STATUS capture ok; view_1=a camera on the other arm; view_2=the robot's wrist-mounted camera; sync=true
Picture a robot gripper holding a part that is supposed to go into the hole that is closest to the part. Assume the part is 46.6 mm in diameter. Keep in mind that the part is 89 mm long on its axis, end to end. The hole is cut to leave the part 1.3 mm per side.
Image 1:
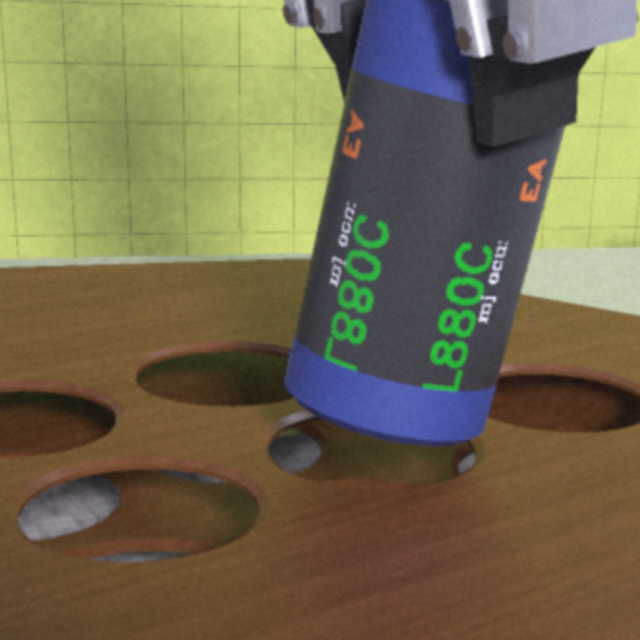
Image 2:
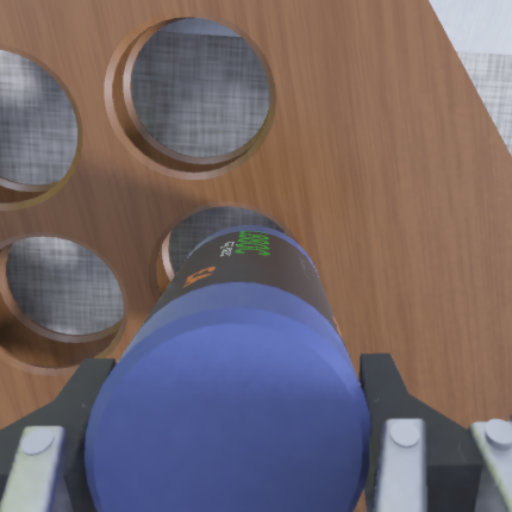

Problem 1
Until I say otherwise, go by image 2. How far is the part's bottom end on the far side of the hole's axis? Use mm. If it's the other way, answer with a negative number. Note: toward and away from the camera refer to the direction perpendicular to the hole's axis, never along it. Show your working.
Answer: Image 2: leading end at [248, 296], hole at [228, 276]
Image 1: leading end at [383, 410], hole at [372, 443]
Let g be the gap along the axis, d the offset away from image 2's camera, and s the offset to the right in image 2
s ≈ 7.7 mm
In image 2 it looks 4.8 mm out along the axis: 0.44 g + 0.9 d - 0.04 s = 4.8
In image 1 it looks 7.6 mm out along the axis: 0.93 g - 0.12 d - 0.35 s = 7.6
Solving: g = 11.1 mm, d = 0.2 mm
Answer: 0.2
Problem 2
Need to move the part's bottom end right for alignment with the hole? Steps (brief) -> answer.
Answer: Leading end at [248, 296], hole at [228, 276]
Gap along the axis ≈ 11.1 mm
Pushed straight in, it lands at [250, 280]
Its miss has a component of 22.6 px right
Scale that way ≈ 2.96 px/mm
Offset = 22.6 / 2.96 = 7.6 mm
Answer: No
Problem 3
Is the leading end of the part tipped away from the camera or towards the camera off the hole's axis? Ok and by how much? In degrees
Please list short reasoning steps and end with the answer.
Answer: If it were straight, the part would be seen about 28° from end-on
It's seen about 16° from end-on
Its back end leans 28 - 16 = 12° towards the camera, so its leading end points away from the camera
Answer: Away, 12°
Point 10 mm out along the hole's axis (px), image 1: [373, 404]
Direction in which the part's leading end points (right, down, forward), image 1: [-0.24, 0.92, 0.32]
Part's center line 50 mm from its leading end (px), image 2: [241, 357]
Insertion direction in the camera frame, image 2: [-0.05, -0.23, 0.97]
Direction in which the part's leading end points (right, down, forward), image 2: [-0.09, -0.03, 1.00]
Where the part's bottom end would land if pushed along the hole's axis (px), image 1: [381, 455]
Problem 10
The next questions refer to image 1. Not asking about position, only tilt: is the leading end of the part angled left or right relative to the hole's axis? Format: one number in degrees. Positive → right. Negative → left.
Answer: -11
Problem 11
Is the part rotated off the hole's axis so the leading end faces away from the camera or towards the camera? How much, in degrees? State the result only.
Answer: Towards, 4°
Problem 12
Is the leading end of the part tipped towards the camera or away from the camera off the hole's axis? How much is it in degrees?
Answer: Towards, 4°
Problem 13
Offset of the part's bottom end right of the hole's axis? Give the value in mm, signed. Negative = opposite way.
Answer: 2.3
